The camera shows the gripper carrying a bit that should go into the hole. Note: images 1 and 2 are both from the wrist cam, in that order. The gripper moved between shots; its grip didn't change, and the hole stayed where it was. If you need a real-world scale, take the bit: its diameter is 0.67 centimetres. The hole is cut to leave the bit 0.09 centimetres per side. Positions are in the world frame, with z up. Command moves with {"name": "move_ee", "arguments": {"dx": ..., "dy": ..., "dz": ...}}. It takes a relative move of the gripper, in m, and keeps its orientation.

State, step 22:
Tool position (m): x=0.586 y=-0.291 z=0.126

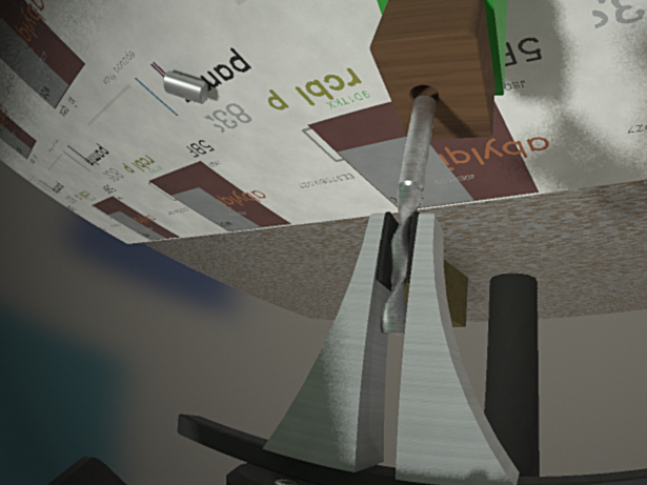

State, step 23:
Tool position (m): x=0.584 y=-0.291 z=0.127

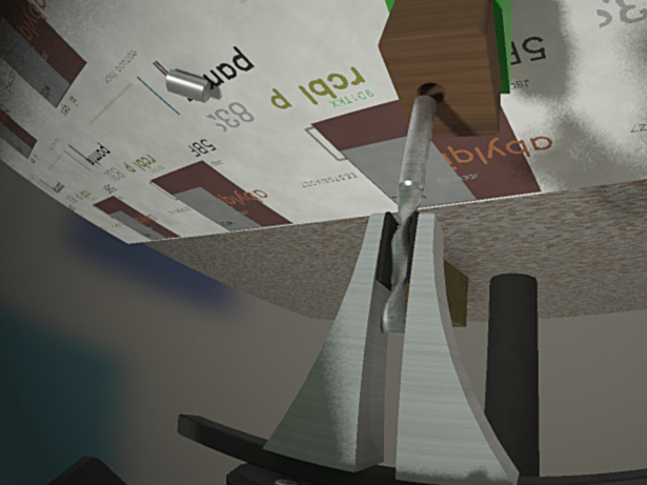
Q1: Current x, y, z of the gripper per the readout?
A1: x=0.584 y=-0.291 z=0.127
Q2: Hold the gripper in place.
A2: {"name": "move_ee", "arguments": {"dx": 0.000, "dy": 0.000, "dz": 0.000}}
